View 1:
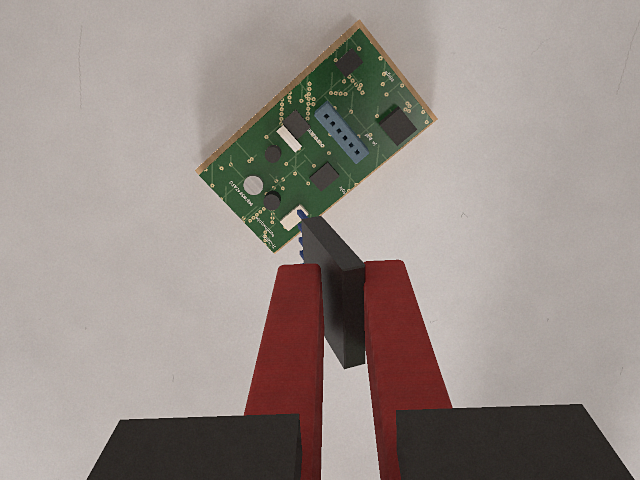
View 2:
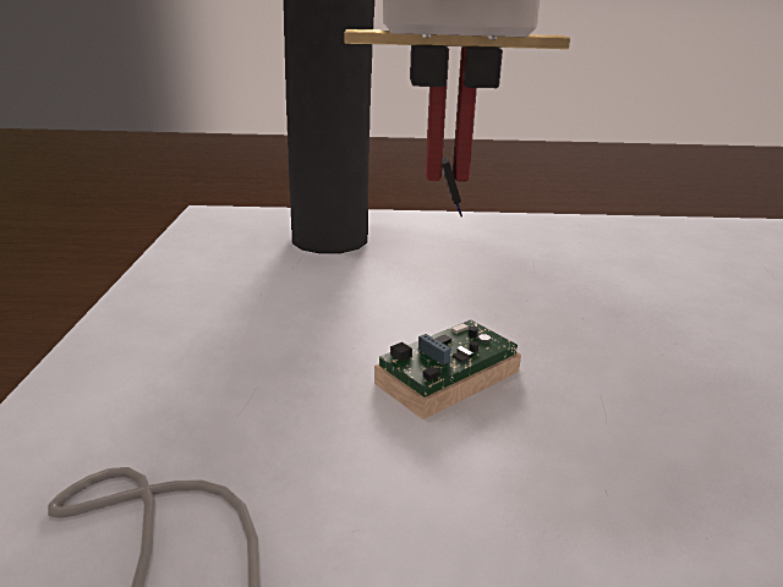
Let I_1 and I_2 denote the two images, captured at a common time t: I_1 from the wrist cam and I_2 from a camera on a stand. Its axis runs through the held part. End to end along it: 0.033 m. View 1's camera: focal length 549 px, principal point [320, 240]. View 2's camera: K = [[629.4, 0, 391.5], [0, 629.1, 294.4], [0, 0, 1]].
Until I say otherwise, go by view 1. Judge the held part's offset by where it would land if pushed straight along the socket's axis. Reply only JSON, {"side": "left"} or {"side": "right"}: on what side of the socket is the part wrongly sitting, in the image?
{"side": "left"}
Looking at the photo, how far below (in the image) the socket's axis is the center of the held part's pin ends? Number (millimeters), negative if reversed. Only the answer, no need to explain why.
12.9
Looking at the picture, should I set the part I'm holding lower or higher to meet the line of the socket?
higher
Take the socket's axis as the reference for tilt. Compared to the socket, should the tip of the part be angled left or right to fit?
Right.
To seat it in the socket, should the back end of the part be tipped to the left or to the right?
left
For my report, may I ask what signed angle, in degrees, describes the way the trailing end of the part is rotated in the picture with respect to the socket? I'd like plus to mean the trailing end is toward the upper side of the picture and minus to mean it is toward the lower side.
-5°
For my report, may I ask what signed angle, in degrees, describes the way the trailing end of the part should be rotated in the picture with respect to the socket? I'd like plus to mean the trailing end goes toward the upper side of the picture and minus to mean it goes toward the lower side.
+5°
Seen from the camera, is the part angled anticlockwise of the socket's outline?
No
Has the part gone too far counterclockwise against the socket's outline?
No
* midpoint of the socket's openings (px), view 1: [342, 134]
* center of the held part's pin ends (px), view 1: [301, 245]
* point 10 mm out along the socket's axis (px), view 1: [342, 139]
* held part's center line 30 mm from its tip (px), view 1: [348, 310]
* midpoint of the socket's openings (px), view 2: [434, 342]
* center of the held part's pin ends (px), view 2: [460, 213]
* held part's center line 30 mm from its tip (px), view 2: [445, 165]
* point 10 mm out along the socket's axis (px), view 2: [435, 328]
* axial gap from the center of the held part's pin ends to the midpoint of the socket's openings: 82.4 mm
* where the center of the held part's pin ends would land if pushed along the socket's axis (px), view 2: [451, 332]
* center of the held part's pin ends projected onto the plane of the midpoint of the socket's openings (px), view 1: [311, 168]
